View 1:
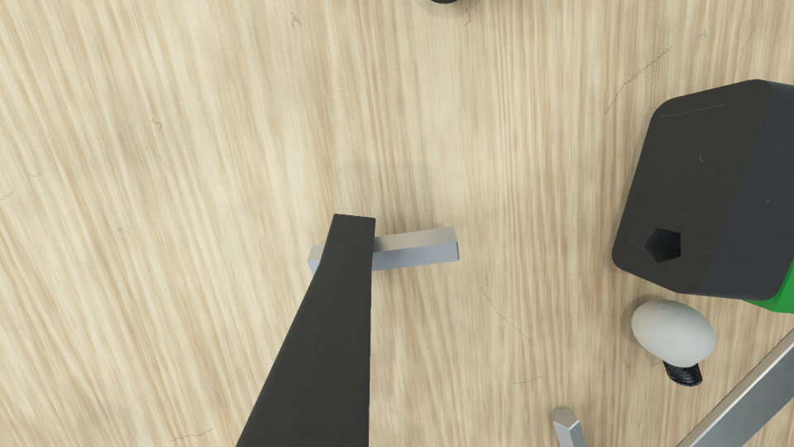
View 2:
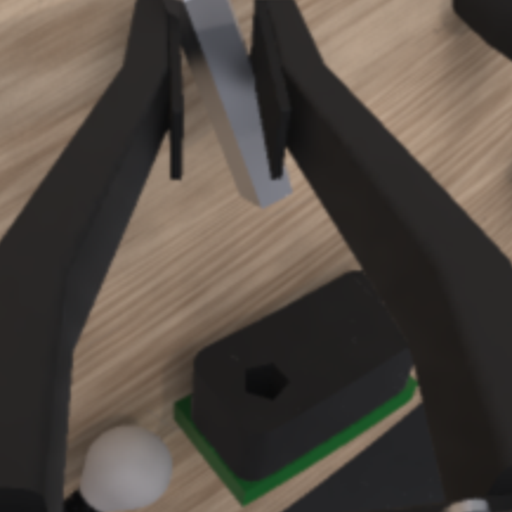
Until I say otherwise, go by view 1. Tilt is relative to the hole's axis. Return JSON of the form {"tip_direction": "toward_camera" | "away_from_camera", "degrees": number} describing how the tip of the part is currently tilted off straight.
{"tip_direction": "toward_camera", "degrees": 12.8}
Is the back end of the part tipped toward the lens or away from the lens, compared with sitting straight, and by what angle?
Away from the lens, 12.8°
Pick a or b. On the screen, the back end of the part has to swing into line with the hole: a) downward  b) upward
b
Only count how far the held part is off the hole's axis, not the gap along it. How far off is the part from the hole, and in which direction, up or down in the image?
7.9 mm down
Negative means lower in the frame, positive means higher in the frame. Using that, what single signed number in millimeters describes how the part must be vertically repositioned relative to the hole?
+7.9 mm
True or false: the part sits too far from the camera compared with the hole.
True
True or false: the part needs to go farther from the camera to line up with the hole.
False
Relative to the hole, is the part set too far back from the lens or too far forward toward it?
Too far back from the lens, 0.9 mm.
